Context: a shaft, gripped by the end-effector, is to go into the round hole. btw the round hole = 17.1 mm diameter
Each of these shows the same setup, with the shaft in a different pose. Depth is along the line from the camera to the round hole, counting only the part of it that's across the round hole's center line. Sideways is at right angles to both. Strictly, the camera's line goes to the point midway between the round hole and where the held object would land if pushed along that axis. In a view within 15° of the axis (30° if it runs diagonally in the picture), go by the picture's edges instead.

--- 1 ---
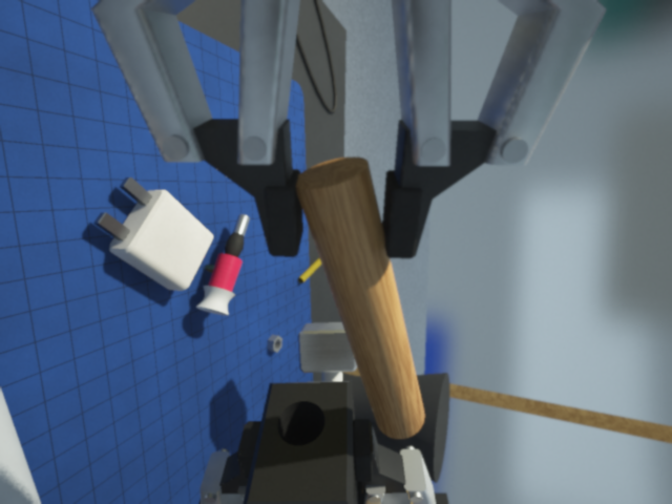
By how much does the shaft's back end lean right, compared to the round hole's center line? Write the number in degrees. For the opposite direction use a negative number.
-11
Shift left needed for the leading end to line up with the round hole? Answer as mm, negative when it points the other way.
34.6
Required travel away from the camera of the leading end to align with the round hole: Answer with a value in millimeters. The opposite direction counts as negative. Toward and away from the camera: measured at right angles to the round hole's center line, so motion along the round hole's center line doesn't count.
2.9
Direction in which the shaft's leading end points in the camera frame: [0.26, 0.82, 0.51]

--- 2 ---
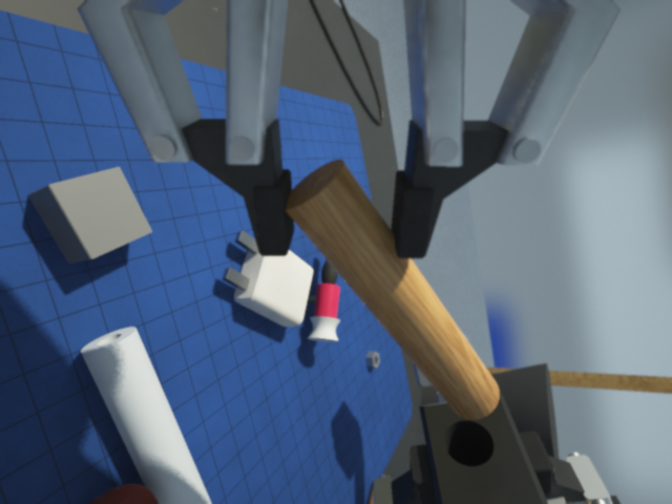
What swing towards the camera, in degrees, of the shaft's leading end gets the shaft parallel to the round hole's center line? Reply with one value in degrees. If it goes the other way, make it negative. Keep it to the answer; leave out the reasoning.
5
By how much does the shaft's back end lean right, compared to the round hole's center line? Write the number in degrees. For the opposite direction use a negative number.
-18
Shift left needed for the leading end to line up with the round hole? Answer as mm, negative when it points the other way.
4.0
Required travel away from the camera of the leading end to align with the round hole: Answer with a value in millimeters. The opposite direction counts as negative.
-1.9
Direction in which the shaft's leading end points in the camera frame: [0.56, 0.69, 0.45]

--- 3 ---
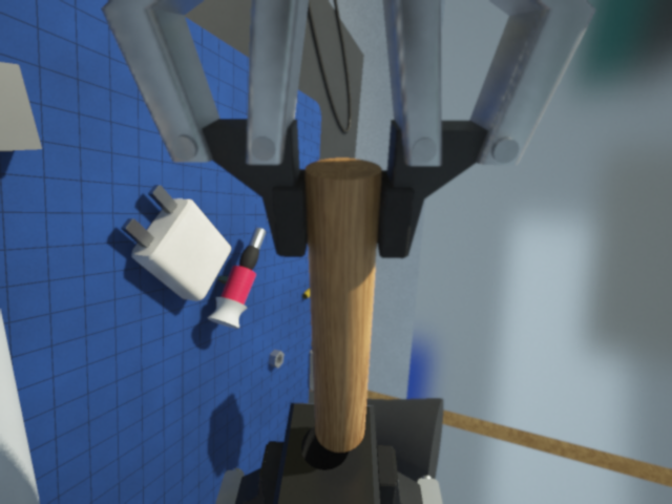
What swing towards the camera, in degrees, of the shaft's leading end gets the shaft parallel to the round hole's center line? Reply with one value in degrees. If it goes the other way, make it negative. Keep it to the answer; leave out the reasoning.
0
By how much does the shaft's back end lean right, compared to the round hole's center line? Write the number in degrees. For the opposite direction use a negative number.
0
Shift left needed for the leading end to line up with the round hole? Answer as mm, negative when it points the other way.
5.0
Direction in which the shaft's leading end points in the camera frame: [0.00, 0.87, 0.49]

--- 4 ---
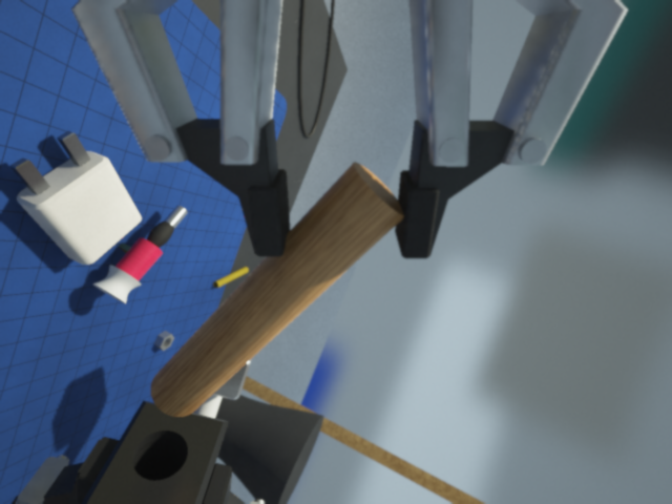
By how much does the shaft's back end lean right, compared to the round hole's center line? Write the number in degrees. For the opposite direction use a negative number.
22
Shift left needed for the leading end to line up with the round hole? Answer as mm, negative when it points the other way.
1.2
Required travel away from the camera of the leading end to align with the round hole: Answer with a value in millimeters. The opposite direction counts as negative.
-4.2
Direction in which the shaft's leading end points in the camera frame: [-0.67, 0.65, 0.36]

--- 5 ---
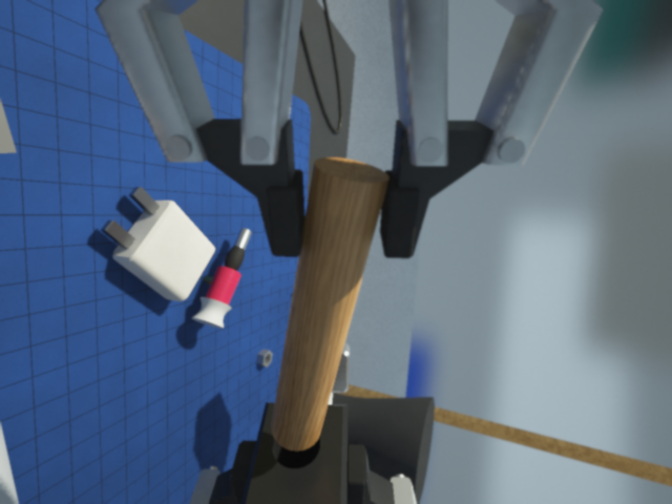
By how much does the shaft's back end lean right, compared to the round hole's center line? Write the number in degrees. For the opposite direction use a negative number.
11
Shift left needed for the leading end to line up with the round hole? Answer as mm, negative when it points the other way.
0.4
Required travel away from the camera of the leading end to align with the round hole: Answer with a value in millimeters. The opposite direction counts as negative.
1.6
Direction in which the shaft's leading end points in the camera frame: [-0.19, 0.86, 0.48]

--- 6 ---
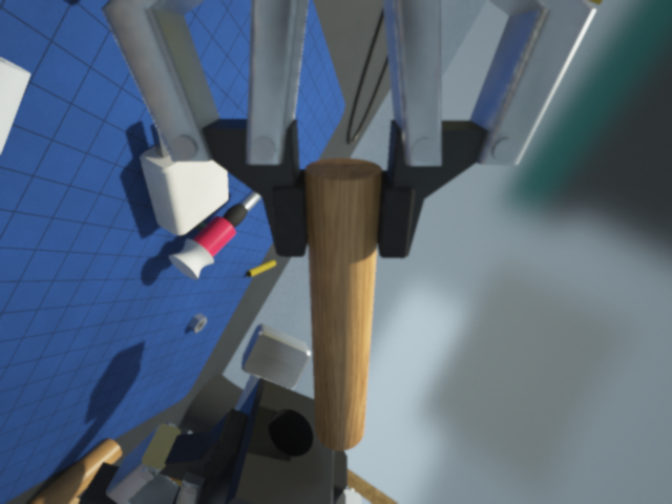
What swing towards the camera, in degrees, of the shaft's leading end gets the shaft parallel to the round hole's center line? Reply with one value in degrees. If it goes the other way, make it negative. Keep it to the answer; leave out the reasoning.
17
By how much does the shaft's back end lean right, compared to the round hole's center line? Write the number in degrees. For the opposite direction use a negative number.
-24
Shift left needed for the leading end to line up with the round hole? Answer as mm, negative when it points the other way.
11.6
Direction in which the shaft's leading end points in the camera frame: [0.00, 0.87, 0.49]

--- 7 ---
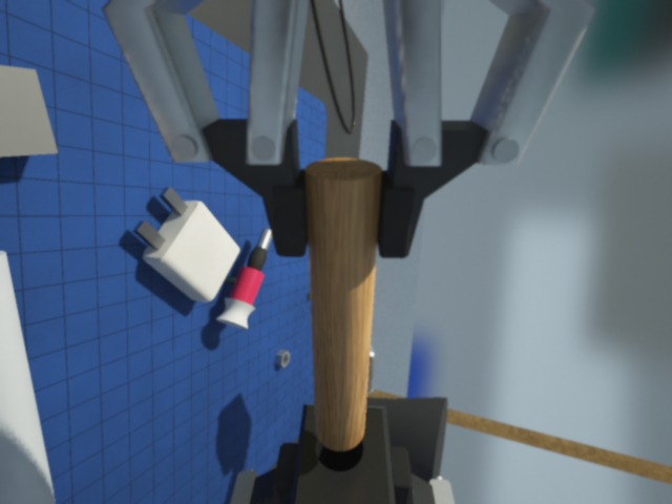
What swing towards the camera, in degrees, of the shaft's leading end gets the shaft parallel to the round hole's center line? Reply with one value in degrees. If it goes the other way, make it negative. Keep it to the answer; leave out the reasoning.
0
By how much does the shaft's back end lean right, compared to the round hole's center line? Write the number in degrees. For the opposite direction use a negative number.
0
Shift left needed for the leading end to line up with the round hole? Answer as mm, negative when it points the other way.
0.0
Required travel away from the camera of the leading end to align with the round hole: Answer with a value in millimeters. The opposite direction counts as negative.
0.0
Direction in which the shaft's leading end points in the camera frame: [0.00, 0.87, 0.49]

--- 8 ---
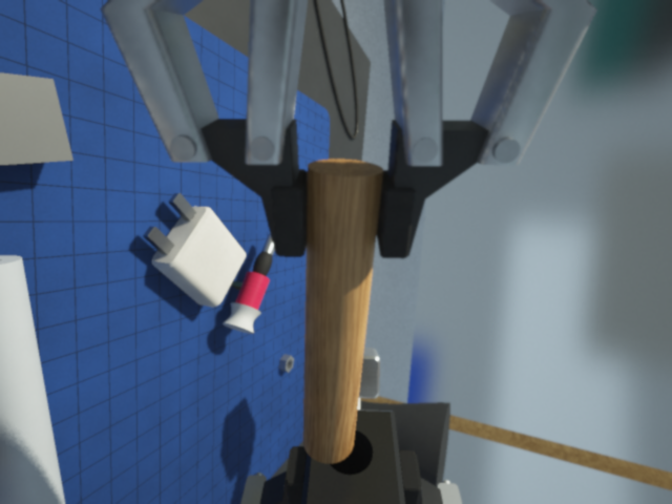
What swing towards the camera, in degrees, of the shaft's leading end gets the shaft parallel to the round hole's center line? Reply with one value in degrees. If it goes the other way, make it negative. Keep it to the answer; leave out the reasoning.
-3
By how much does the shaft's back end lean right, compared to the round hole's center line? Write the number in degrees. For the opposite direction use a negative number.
3
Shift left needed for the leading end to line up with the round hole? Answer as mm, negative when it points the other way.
-7.2
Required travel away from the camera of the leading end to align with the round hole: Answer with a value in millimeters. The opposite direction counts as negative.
4.9
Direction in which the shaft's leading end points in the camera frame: [-0.05, 0.90, 0.44]
